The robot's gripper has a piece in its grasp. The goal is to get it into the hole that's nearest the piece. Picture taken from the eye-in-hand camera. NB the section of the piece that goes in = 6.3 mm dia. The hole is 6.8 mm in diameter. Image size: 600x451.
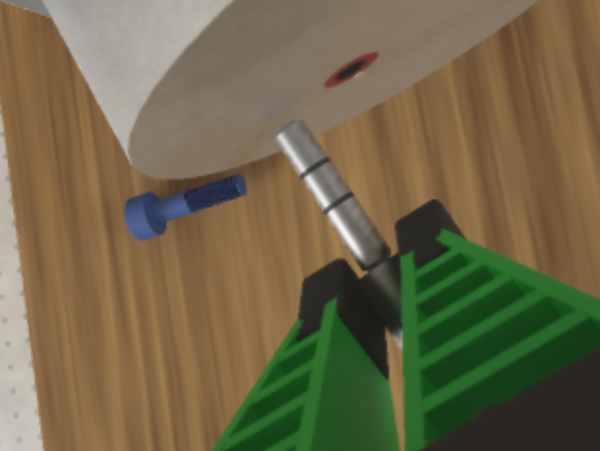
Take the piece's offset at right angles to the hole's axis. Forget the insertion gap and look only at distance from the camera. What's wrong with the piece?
Too far from the camera.

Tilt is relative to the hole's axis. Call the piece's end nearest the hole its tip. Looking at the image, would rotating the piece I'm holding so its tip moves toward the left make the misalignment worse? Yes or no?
Yes

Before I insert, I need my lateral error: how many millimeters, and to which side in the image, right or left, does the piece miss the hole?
15.3 mm, left
